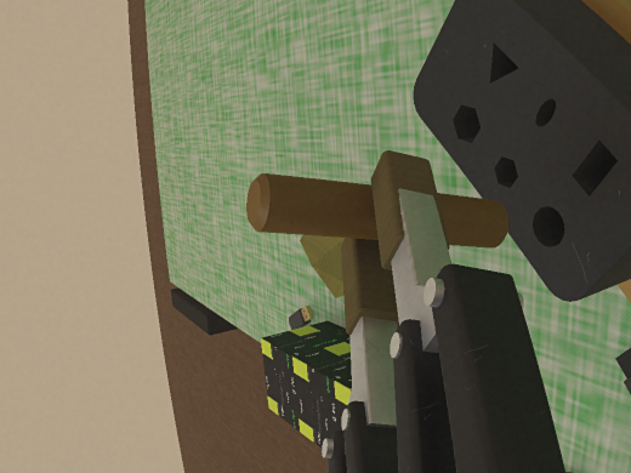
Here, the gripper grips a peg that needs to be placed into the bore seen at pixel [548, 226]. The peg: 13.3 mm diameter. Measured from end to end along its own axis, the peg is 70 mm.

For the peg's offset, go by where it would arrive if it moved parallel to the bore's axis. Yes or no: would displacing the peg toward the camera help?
No

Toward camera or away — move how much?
10.9 mm away from the camera.

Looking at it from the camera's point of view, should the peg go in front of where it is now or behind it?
behind

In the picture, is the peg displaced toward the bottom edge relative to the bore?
No

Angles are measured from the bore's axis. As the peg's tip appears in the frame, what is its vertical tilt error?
Tip tilted down

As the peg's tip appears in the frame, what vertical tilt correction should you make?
Tip tilted up

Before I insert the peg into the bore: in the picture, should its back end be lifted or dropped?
Dropped

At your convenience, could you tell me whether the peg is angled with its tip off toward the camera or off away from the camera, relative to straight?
Toward

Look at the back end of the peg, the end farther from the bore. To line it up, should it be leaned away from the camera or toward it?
Toward it
